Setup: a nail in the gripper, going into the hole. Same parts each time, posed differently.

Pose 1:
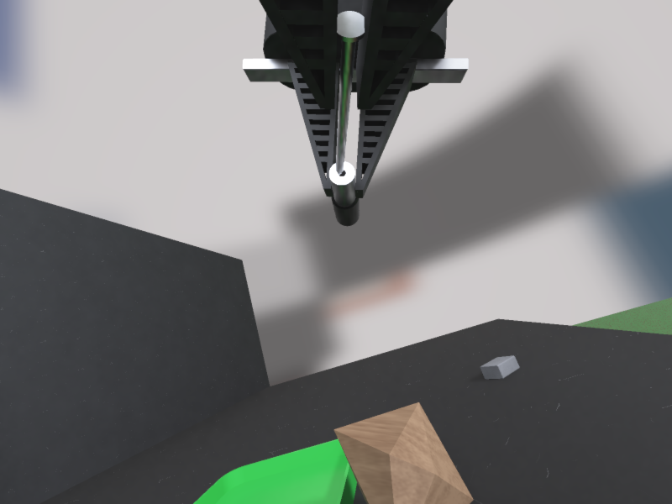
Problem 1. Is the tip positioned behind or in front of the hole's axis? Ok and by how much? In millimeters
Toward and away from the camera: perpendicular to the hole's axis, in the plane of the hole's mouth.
2.3 mm in front

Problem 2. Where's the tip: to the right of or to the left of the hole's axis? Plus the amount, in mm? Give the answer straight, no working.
1.3 mm left

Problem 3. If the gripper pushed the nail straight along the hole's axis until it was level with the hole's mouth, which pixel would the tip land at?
(339, 178)

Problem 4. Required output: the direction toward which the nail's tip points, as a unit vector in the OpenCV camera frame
[-0.02, 0.24, 0.97]

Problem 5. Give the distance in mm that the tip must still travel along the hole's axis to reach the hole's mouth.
3.0 mm

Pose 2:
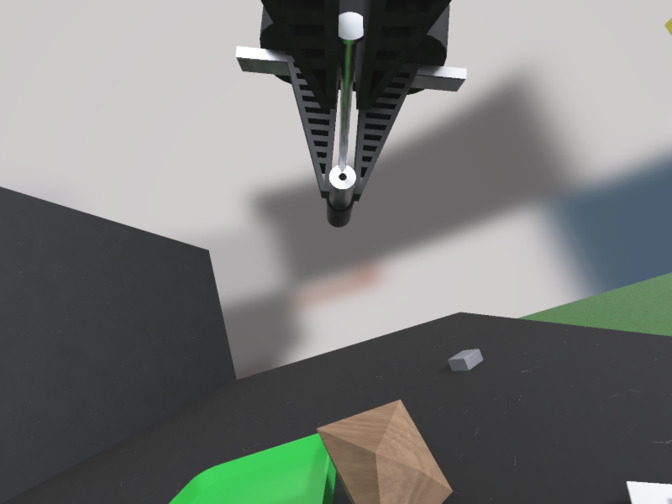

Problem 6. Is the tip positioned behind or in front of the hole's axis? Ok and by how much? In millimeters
1.5 mm behind

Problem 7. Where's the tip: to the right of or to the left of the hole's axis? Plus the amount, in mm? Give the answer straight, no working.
0.4 mm left

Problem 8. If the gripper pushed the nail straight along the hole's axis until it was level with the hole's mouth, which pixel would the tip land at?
(342, 173)

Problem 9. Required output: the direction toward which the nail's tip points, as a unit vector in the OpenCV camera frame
[0.00, 0.22, 0.98]

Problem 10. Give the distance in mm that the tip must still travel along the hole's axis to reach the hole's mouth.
0.9 mm

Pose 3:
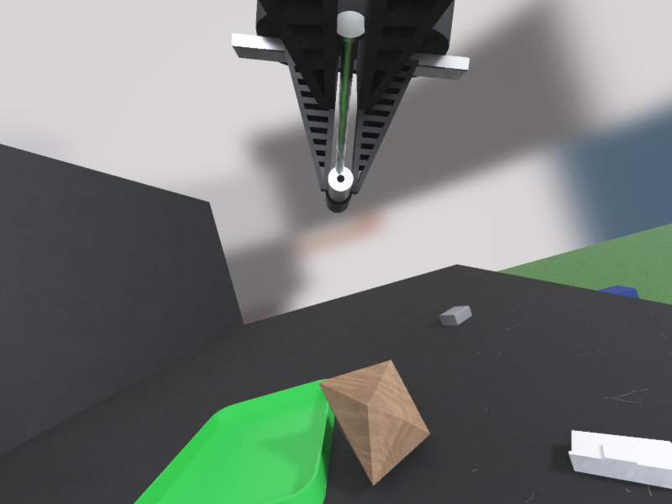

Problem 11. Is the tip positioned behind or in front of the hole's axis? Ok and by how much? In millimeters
0.6 mm in front

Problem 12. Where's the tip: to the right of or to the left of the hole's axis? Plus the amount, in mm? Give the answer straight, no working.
0.9 mm left

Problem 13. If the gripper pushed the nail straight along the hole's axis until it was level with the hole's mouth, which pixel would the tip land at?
(338, 179)

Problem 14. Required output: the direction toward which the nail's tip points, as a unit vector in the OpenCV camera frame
[-0.02, 0.24, 0.97]

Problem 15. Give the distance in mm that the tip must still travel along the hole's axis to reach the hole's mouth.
7.2 mm
